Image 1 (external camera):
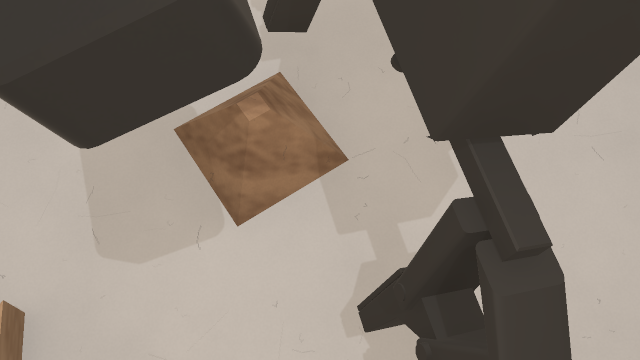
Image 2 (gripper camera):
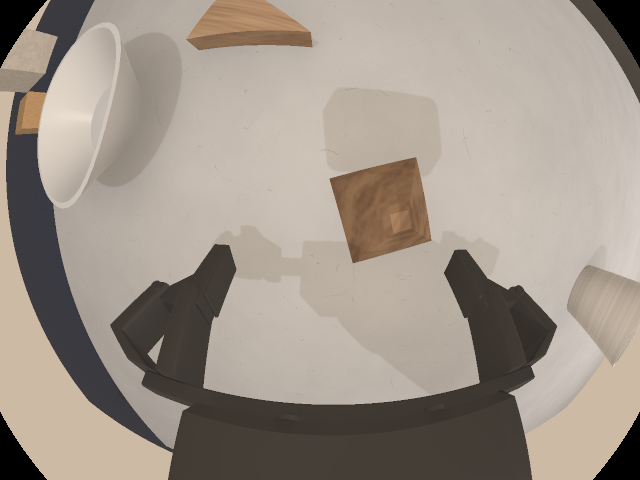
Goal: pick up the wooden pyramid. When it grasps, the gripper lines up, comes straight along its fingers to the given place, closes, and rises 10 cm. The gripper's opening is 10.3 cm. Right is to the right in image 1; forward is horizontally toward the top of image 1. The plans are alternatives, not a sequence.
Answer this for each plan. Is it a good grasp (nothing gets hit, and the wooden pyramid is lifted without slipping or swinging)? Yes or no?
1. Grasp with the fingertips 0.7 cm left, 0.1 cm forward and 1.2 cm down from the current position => No
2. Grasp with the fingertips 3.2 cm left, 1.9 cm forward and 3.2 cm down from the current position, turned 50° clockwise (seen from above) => No
